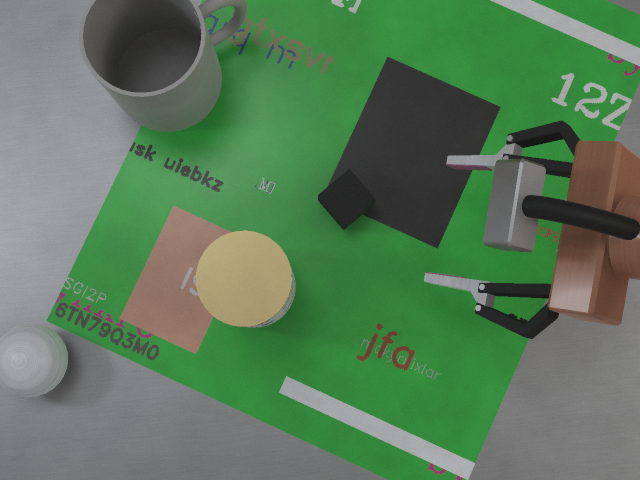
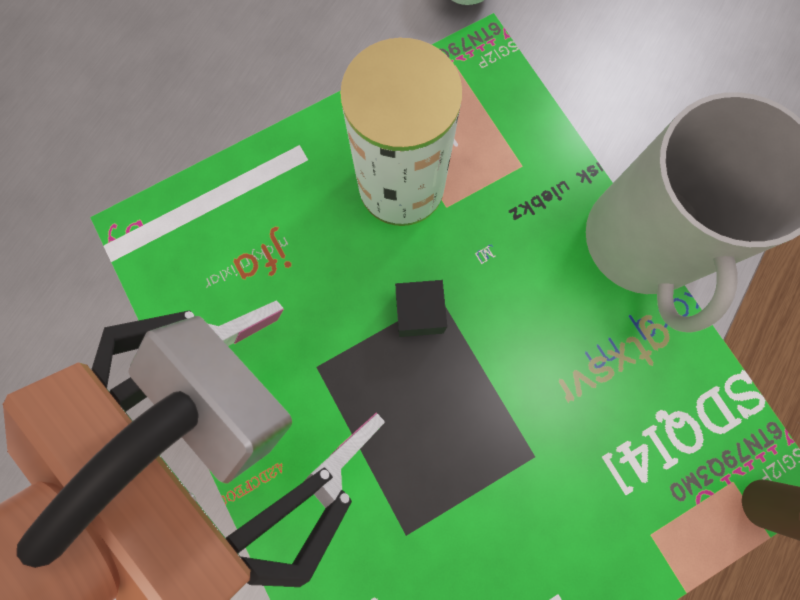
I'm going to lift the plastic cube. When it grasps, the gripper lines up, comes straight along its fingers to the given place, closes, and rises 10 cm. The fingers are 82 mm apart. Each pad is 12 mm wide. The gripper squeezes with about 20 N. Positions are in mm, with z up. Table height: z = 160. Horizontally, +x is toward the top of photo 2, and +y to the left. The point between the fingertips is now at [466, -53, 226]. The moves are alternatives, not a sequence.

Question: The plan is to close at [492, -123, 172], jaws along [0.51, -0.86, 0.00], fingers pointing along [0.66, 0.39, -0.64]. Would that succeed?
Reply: No.

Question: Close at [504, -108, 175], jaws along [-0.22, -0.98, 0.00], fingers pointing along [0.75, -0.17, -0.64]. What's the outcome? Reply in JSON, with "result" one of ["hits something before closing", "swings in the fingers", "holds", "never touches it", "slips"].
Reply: {"result": "holds"}

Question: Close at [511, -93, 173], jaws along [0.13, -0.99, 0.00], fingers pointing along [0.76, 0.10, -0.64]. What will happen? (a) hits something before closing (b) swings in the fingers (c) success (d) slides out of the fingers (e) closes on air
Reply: c

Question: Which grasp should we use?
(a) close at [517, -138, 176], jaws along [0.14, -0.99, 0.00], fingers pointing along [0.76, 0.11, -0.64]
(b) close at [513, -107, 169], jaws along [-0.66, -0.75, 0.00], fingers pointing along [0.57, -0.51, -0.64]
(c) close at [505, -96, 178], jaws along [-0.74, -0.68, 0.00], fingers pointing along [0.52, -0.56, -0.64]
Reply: (b)

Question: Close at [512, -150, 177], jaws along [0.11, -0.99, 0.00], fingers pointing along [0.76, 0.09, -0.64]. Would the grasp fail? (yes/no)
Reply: yes

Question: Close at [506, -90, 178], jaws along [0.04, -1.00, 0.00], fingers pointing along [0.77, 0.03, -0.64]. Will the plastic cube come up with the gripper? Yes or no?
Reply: Yes

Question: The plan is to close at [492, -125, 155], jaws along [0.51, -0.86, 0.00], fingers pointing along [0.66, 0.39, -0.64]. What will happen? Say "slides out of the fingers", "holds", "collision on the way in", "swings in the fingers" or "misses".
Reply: collision on the way in

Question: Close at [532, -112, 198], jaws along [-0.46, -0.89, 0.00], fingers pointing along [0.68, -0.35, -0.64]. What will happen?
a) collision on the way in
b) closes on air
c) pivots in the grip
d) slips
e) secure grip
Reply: b

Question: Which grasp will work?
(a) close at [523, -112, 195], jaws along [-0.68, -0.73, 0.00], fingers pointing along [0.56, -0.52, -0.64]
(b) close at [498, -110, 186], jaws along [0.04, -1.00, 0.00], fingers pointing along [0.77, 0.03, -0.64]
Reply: (b)
